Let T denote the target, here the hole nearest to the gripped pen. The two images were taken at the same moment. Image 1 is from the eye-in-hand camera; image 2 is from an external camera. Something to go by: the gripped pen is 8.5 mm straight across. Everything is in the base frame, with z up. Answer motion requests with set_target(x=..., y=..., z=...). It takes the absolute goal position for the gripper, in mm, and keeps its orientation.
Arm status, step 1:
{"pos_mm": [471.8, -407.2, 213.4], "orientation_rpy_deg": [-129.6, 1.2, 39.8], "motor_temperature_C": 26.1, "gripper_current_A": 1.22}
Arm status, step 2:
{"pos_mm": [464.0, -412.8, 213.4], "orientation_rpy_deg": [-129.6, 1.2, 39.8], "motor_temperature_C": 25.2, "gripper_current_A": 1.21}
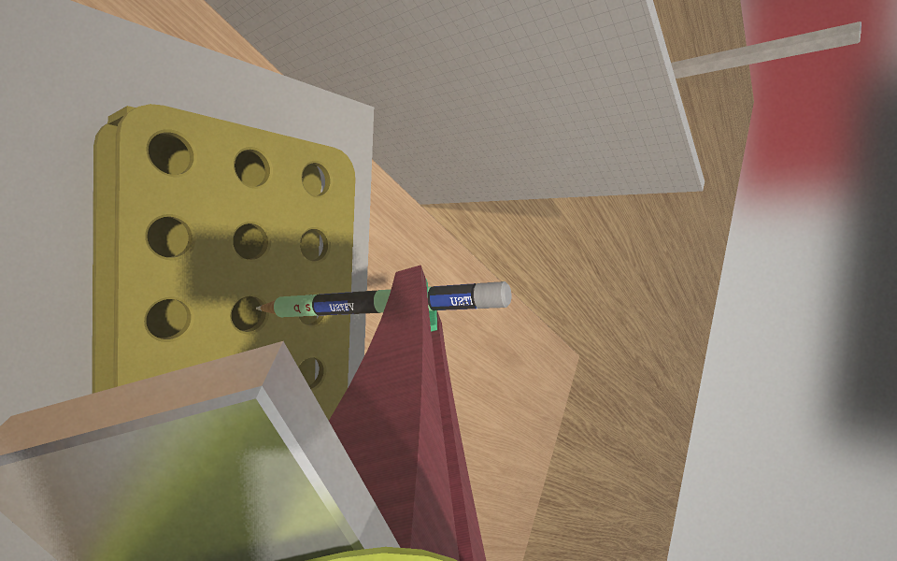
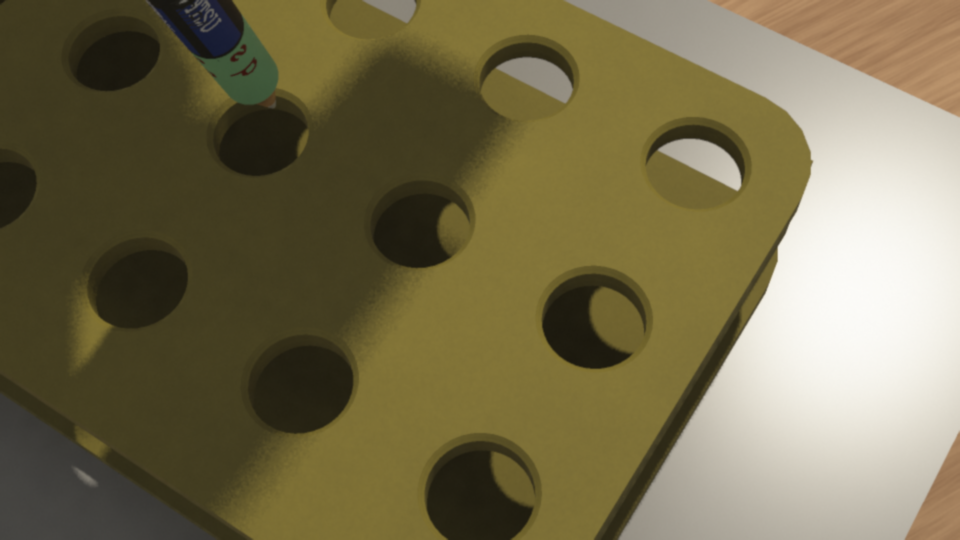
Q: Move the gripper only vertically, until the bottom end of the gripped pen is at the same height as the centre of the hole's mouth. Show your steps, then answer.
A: Now at [464.0, -412.8, 213.4]
Move by [0.0, 0.0, -8.6]
x: 464.0 + 0.0 = 464.0
y: -412.8 + 0.0 = -412.8
z: 213.4 - 8.6 = 204.8
Final answer: set_target(x=464.0, y=-412.8, z=204.8)
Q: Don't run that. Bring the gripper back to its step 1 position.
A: set_target(x=471.8, y=-407.2, z=213.4)
